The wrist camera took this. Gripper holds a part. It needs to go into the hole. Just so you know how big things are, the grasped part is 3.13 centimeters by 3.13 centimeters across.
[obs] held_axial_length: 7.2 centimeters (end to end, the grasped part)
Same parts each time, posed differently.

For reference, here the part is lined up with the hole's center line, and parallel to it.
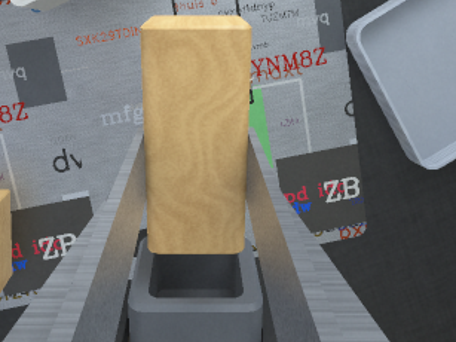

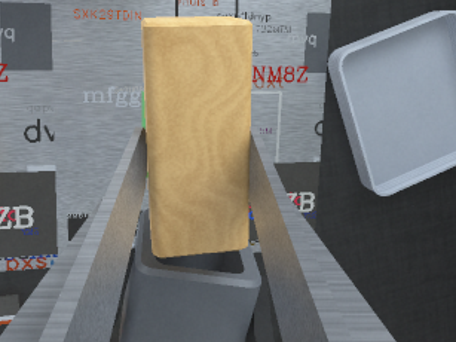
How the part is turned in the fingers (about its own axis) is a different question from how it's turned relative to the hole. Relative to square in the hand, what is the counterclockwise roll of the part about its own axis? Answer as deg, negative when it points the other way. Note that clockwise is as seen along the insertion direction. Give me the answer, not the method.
8
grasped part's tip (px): (195, 228)
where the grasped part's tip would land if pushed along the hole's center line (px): (189, 254)
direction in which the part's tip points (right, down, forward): [0.01, 0.97, 0.23]

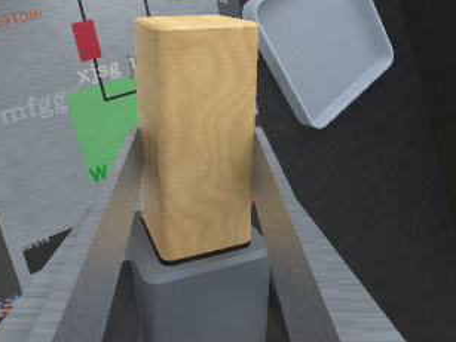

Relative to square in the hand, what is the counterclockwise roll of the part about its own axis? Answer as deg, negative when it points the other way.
21
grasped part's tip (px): (193, 227)
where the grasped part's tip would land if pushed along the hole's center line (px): (193, 229)
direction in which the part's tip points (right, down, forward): [0.00, 0.96, 0.26]

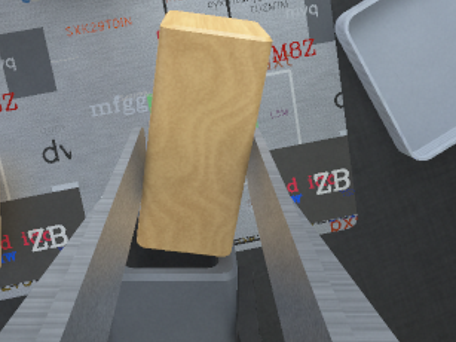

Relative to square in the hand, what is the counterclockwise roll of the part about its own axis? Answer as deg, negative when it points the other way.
0
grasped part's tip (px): (184, 224)
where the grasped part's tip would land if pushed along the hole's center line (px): (185, 240)
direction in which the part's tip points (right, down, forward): [-0.14, 0.94, 0.31]

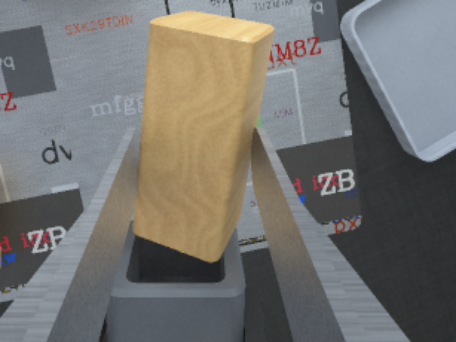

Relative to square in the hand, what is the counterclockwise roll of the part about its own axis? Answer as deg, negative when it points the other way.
-21
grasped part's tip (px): (189, 224)
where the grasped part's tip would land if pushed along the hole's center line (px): (189, 240)
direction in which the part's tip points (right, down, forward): [-0.12, 0.94, 0.33]
